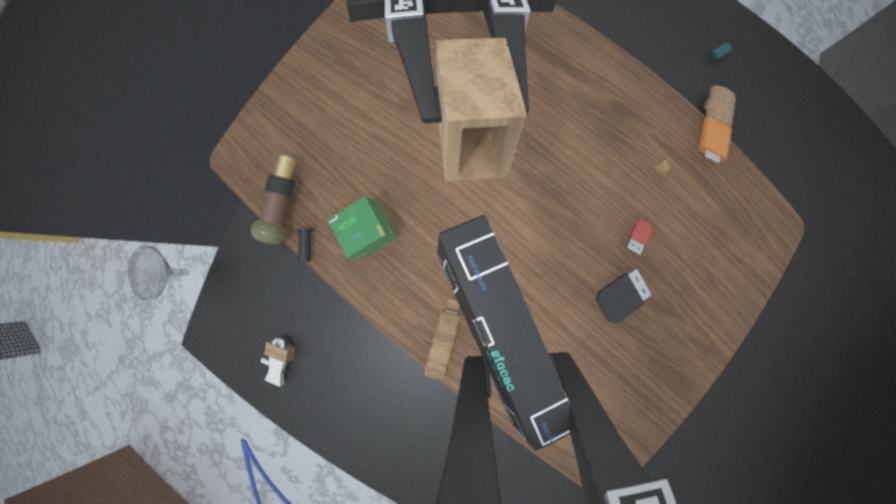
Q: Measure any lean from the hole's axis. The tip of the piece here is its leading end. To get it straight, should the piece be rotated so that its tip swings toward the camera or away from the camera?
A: Away from the camera
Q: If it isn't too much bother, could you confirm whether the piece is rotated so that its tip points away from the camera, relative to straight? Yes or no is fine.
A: No
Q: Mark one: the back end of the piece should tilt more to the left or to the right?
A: left
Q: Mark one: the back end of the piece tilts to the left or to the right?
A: right
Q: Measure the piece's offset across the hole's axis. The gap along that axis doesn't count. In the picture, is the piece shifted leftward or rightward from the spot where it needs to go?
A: It's shifted leftward.
